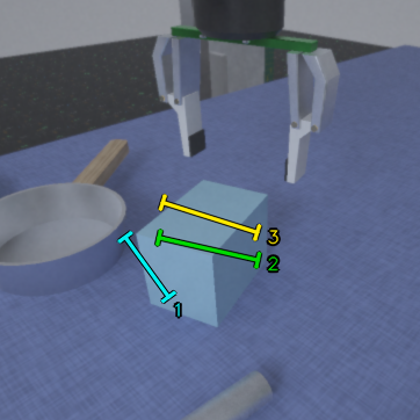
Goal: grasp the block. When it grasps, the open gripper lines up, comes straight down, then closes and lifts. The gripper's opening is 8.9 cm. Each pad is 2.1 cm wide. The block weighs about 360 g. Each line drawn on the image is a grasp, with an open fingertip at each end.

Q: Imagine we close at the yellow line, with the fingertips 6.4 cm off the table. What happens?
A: It's held firmly, and lifts cleanly.
